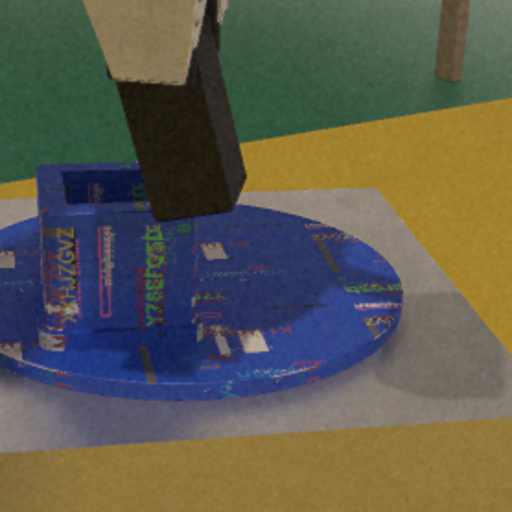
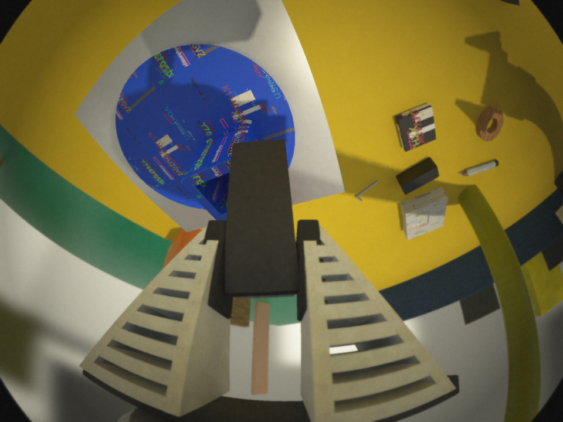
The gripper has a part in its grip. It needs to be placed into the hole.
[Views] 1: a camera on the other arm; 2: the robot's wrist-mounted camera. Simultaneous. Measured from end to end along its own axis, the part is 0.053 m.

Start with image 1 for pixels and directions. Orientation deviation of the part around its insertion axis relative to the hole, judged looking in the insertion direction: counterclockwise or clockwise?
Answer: clockwise
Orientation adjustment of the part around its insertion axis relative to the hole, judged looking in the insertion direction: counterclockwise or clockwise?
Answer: counterclockwise
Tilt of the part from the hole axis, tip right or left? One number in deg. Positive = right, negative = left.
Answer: +15
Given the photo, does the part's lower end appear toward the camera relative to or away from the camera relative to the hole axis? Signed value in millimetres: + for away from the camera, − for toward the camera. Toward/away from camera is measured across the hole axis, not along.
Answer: -26.8
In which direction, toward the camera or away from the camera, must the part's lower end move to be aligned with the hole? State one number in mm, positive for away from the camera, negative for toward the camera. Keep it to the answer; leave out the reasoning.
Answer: +26.8
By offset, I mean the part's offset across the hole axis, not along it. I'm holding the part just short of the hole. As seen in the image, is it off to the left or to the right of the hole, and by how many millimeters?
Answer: To the right, 21.7 mm
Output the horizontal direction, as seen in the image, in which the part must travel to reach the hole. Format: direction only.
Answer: left
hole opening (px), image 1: (113, 185)
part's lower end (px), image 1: (202, 202)
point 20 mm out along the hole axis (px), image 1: (111, 108)
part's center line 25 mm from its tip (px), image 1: (176, 100)
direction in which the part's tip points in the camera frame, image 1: [0.21, 0.85, 0.48]
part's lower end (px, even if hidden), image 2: (260, 156)
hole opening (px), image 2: (226, 195)
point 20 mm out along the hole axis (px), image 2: (219, 226)
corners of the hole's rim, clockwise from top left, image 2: (194, 185), (234, 170), (258, 204), (220, 214)
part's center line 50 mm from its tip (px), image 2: (265, 288)
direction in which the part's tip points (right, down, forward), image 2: [-0.07, -0.90, 0.44]
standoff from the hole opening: 5.5 mm
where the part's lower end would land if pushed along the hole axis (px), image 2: (262, 148)
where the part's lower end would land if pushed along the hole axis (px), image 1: (202, 224)
